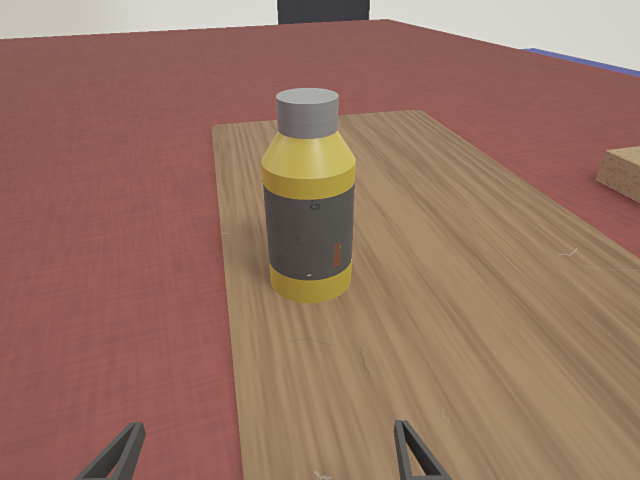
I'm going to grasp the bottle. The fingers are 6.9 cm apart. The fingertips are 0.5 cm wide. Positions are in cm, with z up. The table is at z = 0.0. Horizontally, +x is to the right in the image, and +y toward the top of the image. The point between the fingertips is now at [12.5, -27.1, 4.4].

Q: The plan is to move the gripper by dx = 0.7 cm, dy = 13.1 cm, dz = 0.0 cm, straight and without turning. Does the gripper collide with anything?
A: No.

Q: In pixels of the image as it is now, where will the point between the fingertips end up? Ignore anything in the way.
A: [305, 205]

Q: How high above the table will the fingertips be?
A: 4.4 cm
